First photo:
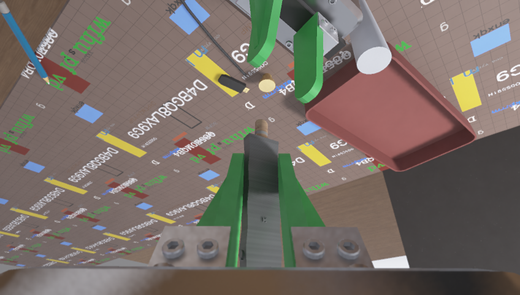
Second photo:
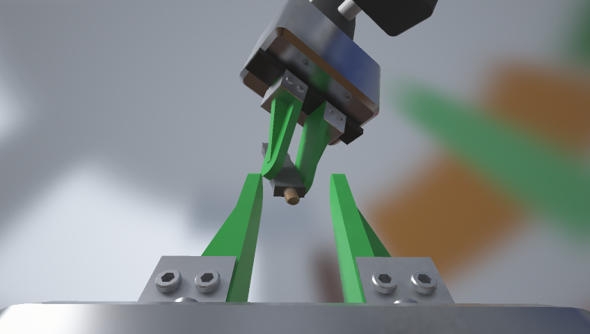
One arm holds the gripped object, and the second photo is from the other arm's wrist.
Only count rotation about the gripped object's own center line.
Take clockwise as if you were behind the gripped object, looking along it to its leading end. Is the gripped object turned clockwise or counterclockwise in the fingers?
clockwise
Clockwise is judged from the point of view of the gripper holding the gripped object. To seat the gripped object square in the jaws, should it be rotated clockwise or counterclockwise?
counterclockwise
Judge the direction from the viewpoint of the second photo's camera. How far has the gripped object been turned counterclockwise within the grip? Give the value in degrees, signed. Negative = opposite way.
30
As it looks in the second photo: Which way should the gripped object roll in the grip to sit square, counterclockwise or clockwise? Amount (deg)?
clockwise, 30°
